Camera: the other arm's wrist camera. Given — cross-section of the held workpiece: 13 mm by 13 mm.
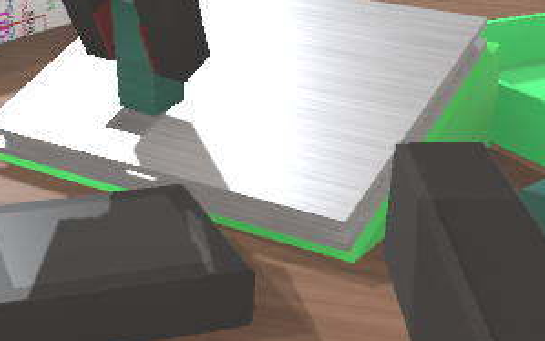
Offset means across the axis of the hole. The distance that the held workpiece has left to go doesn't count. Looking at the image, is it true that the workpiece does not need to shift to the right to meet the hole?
Yes
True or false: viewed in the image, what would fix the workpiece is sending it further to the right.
False
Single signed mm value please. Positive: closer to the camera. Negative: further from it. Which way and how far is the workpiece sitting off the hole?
1.5
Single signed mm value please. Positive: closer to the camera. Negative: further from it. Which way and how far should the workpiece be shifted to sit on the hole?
-1.5
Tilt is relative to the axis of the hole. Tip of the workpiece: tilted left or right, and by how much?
Left by 9°
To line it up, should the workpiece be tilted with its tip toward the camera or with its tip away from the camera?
Tilt it 10° with its tip away from the camera.
